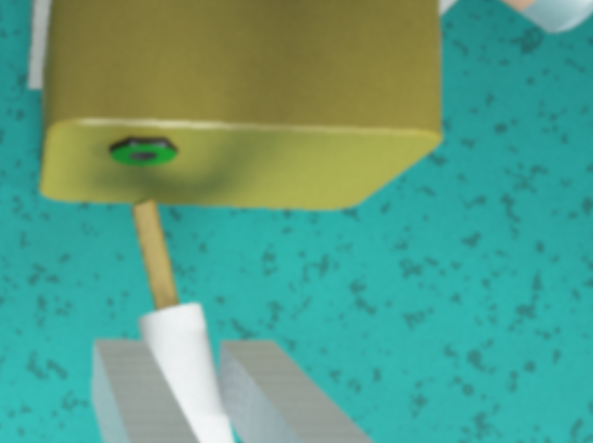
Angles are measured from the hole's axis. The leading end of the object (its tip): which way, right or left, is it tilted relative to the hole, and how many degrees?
Left, 14°
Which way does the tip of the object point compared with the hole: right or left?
Left
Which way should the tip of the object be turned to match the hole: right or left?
Right
